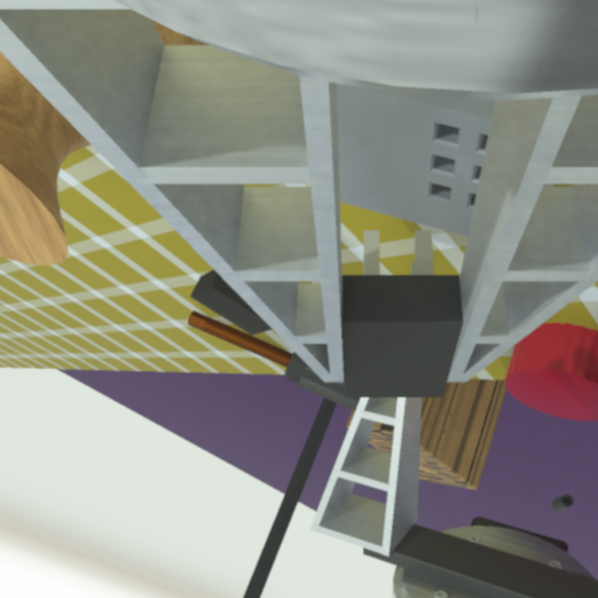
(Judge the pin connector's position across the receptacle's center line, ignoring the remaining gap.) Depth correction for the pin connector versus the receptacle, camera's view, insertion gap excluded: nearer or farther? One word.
farther
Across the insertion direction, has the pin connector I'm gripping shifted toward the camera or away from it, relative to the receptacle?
It has shifted toward the camera.
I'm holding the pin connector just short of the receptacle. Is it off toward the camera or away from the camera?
It's off toward the camera.
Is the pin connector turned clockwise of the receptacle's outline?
Yes.
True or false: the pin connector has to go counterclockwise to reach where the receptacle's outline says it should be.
True.
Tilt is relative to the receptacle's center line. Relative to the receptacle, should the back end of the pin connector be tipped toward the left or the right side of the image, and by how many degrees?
Toward the left side, 19 degrees
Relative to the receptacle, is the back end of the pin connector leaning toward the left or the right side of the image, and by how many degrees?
Toward the right side, 19 degrees
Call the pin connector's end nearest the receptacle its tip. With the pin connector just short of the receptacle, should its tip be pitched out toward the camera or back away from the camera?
Out toward the camera
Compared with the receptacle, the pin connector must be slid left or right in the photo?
Right
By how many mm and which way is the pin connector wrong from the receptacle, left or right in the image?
8.3 mm left
